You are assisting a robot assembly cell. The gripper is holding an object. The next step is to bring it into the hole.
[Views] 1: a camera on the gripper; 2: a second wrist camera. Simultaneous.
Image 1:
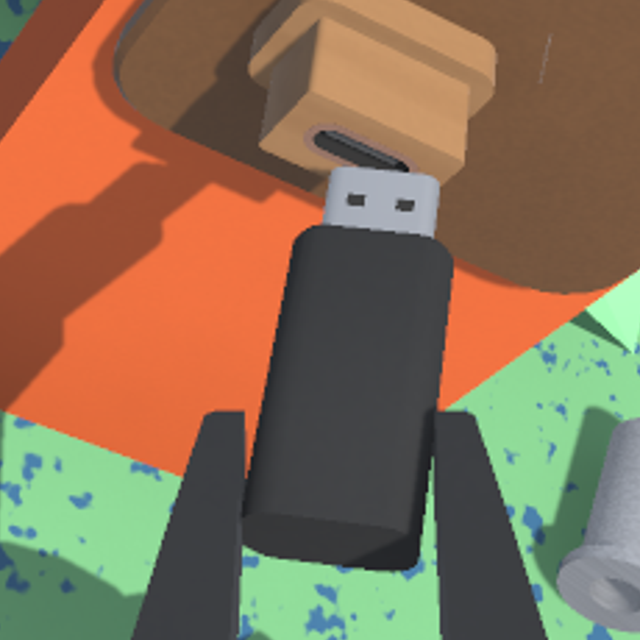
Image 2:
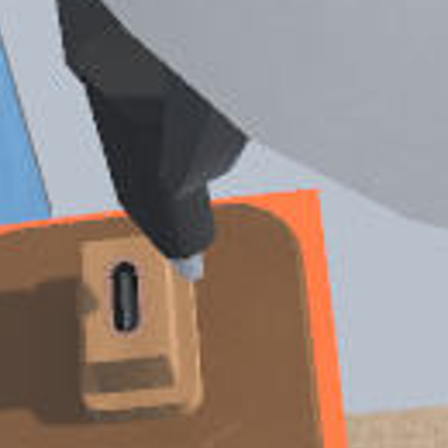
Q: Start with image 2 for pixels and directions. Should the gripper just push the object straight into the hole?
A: Not yet. Swing the object's rear end 2° toward the viewer, pivoting on its tip. Turn it 31° clockwise, as seen from its rear end. Shift the object 6.4 mm to the left. Then guide it straight in.
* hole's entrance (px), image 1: x=361, y=154
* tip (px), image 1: x=385, y=178
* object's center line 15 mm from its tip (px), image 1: x=359, y=345
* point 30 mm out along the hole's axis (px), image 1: x=318, y=494
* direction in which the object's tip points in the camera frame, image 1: [0.14, -0.73, 0.67]
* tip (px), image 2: x=175, y=252
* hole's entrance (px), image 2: x=125, y=297
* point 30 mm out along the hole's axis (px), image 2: x=73, y=144
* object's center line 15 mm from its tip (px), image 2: x=155, y=170
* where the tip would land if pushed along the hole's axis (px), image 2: x=183, y=283
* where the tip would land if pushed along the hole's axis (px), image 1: x=393, y=110
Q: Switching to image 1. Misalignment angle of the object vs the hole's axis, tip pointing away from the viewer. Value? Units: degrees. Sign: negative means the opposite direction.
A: 1
